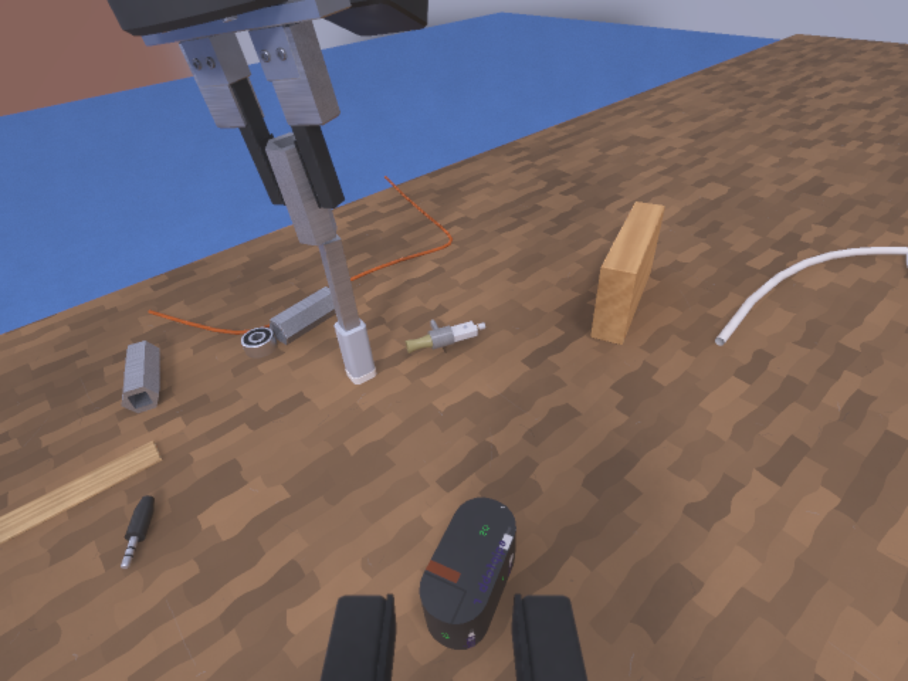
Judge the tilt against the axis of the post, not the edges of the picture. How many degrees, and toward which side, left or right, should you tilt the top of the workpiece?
4 degrees, right
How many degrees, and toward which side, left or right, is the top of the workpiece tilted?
4 degrees, left
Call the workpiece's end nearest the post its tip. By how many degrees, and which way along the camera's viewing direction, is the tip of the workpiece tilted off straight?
3° away from the camera
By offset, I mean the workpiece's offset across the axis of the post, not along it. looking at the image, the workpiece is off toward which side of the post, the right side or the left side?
the left side
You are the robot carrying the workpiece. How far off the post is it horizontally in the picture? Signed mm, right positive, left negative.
-4.2 mm
